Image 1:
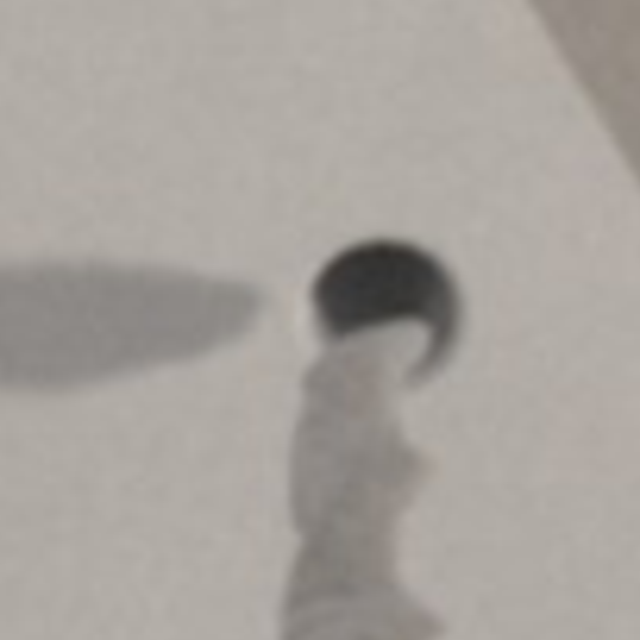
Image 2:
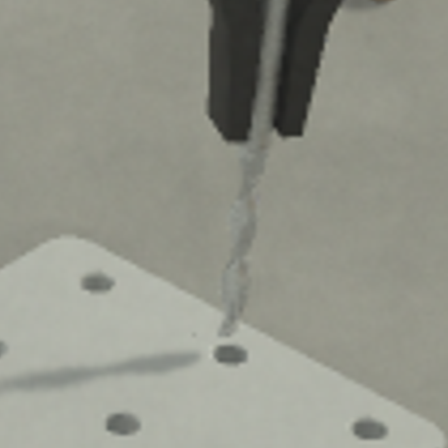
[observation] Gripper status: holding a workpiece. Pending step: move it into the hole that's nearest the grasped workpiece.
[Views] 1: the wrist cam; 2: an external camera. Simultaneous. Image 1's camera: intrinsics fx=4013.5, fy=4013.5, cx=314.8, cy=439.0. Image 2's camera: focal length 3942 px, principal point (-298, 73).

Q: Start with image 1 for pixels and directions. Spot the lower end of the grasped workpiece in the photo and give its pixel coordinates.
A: (365, 361)
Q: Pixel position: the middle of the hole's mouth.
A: (381, 314)
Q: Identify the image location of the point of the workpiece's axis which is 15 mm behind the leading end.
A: (364, 511)
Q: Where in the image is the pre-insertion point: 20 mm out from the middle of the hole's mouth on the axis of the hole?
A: (382, 509)
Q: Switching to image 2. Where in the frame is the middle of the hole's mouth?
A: (228, 353)
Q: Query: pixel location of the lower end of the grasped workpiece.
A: (228, 330)
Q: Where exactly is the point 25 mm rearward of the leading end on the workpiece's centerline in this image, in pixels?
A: (245, 209)
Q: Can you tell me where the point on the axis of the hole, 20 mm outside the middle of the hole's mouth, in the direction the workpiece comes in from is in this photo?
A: (241, 256)
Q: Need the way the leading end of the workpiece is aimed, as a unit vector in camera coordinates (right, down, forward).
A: [-0.04, 0.85, 0.52]
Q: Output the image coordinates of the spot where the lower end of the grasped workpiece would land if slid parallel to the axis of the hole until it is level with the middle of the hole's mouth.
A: (225, 353)
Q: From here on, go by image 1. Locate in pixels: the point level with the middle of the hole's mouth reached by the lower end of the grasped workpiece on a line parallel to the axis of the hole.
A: (365, 317)
